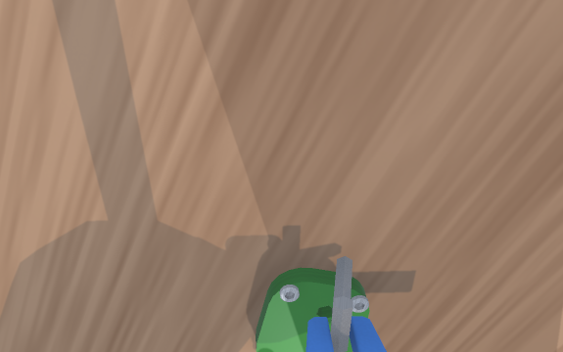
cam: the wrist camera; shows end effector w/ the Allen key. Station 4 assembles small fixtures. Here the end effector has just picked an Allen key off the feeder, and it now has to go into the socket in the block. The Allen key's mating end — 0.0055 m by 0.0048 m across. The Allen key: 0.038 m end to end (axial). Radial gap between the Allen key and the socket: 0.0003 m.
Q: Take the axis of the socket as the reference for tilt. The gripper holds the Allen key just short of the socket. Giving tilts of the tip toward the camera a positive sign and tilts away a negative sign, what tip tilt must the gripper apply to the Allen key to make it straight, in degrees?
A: +3.9°
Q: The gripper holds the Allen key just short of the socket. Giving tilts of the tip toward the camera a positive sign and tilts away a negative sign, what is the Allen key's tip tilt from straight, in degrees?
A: -3.9°
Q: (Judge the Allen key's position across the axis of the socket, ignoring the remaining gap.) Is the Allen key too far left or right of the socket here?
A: right
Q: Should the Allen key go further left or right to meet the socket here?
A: left
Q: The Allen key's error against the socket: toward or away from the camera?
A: Toward
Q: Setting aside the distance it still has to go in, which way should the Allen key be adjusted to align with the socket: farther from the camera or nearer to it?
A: Farther
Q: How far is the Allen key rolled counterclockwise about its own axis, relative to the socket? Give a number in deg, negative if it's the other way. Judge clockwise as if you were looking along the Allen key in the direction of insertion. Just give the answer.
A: 12.8
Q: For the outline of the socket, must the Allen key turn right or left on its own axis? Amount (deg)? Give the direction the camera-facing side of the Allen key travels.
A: Right, 12.8 degrees
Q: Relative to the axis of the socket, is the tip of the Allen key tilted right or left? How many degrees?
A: Right, 10.1 degrees
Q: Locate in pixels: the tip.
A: (344, 262)
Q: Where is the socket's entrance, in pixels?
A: (326, 313)
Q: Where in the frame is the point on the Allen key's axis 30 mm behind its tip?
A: (340, 325)
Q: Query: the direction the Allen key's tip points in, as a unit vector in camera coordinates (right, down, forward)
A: [0.23, -0.59, 0.77]
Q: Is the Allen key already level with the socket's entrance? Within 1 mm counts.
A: Yes
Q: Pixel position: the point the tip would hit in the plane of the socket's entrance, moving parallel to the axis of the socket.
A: (344, 261)
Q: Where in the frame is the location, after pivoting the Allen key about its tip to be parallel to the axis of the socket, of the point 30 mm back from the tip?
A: (361, 328)
